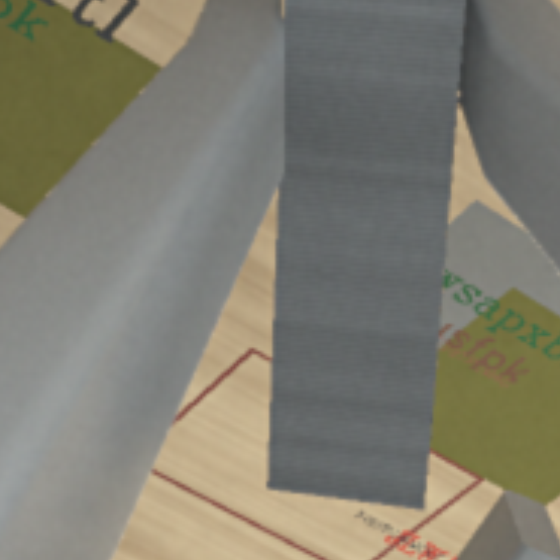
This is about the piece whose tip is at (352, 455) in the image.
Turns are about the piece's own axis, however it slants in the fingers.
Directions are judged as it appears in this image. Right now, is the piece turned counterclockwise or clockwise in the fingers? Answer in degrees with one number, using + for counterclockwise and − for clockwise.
-9
